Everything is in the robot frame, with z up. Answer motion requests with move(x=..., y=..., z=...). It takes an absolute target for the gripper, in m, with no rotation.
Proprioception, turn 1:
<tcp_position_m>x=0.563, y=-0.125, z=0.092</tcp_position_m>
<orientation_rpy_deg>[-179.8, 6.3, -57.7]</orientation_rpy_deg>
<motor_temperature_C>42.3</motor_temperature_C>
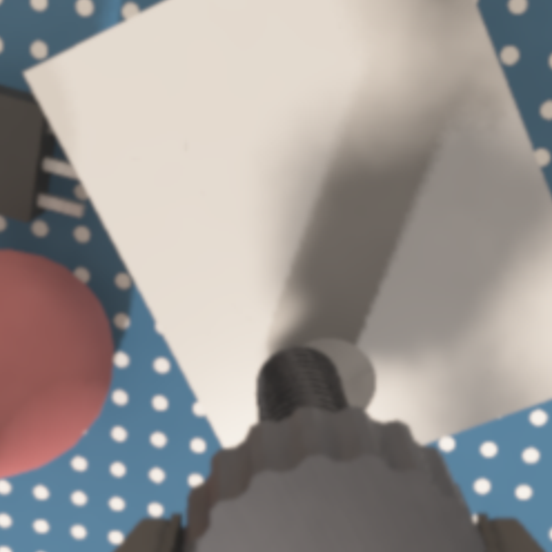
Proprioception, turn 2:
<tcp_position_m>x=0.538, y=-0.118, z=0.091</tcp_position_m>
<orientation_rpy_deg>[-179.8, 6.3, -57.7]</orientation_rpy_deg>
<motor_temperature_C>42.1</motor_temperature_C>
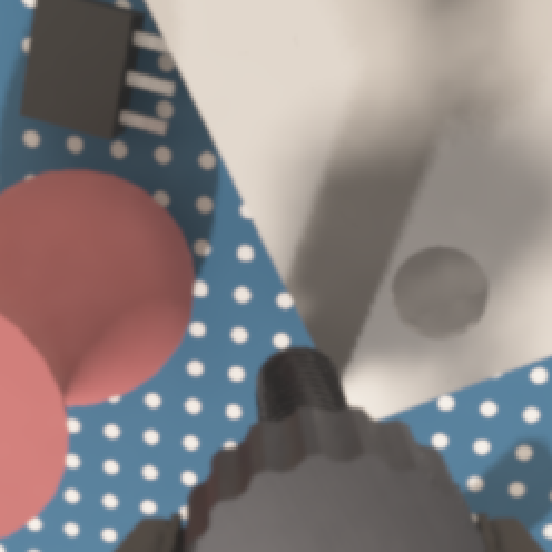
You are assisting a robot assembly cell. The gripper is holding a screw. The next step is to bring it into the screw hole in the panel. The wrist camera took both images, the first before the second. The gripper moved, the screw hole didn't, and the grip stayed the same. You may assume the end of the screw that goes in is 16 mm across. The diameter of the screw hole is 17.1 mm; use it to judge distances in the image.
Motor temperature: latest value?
42.1 C

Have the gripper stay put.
move(x=0.538, y=-0.118, z=0.091)
